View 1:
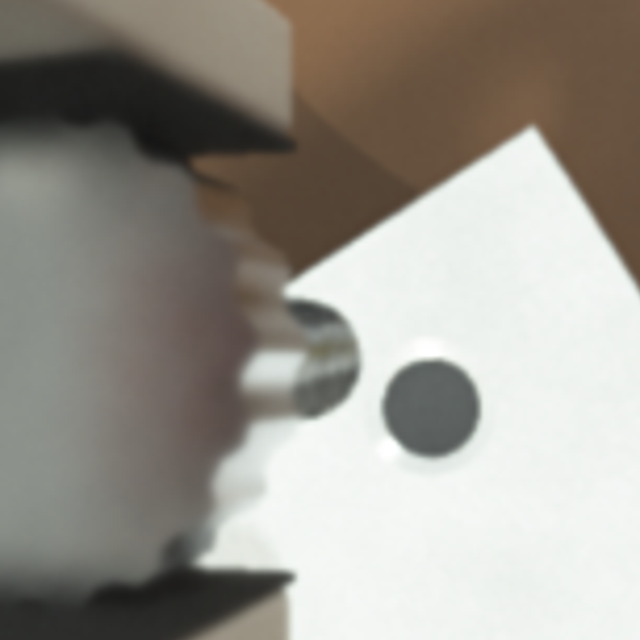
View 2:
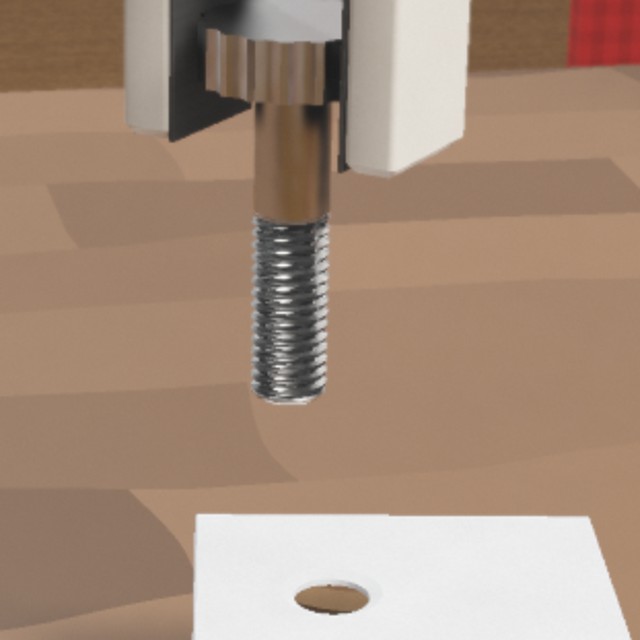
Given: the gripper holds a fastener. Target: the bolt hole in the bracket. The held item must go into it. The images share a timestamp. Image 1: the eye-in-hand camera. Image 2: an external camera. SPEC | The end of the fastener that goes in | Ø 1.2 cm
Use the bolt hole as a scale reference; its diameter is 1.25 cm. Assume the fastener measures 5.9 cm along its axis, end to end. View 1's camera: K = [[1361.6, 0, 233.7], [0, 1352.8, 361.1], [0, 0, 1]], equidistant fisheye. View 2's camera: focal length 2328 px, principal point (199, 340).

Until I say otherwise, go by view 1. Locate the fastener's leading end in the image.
(305, 360)
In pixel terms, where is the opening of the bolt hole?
(429, 408)
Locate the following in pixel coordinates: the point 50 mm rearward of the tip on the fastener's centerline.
(82, 359)
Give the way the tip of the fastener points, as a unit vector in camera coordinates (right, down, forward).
[0.33, 0.00, 0.95]
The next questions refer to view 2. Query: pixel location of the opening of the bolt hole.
(331, 591)
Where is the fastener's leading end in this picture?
(288, 391)
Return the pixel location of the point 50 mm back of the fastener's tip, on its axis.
(294, 78)
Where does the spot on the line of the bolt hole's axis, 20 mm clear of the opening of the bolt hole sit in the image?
(334, 478)
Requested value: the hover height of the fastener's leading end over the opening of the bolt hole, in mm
35.5 mm
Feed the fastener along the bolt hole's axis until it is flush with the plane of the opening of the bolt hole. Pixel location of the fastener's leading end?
(284, 595)
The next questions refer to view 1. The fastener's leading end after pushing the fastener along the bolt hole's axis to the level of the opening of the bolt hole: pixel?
(385, 360)
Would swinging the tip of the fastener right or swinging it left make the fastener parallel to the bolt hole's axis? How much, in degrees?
0°
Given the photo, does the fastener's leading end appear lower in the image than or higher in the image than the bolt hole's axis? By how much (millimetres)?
Higher, 5.8 mm
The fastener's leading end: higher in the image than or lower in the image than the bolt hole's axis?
Higher
